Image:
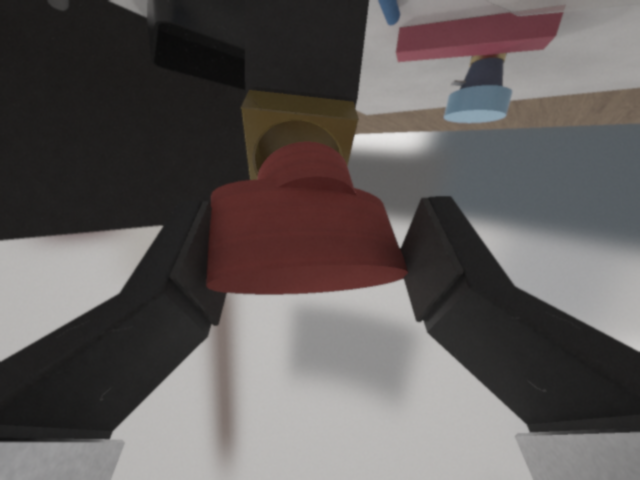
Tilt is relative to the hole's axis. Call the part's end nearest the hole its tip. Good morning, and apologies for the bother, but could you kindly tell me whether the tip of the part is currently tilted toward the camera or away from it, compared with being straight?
Toward
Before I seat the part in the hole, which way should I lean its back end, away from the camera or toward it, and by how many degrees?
Toward the camera, by 11 degrees.
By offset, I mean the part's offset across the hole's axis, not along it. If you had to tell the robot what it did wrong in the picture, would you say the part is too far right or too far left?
I'd say it's too far right.
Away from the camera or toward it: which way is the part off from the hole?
toward
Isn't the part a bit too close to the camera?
Yes
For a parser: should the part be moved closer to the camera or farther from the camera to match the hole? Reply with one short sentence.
It should be moved farther from the camera.
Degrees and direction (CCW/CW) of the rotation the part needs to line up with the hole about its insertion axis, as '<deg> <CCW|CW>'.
12 CCW
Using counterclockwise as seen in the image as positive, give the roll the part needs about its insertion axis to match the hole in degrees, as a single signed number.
12
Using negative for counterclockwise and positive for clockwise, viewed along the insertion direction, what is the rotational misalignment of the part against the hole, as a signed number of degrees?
+12°
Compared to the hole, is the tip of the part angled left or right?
Left.
